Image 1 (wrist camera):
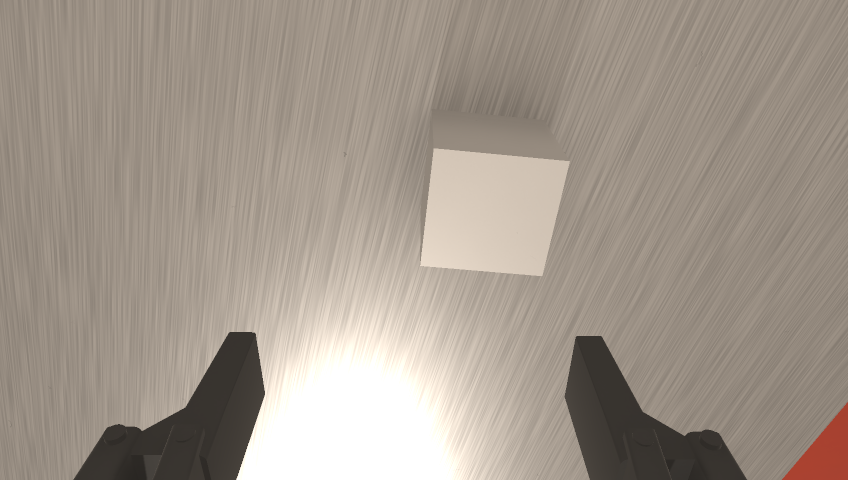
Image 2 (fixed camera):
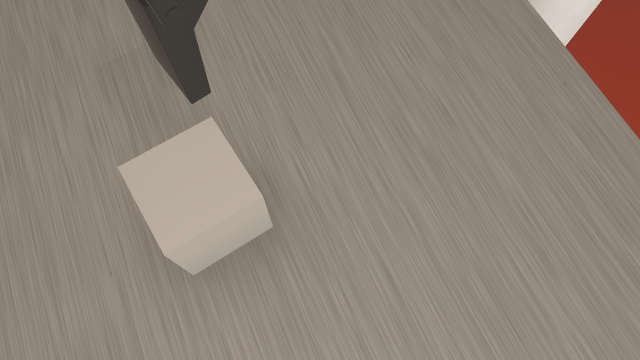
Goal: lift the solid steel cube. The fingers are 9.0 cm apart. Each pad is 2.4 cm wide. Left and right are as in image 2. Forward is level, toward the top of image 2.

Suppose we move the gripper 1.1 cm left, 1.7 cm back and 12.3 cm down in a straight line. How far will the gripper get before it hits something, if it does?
About 8.5 cm
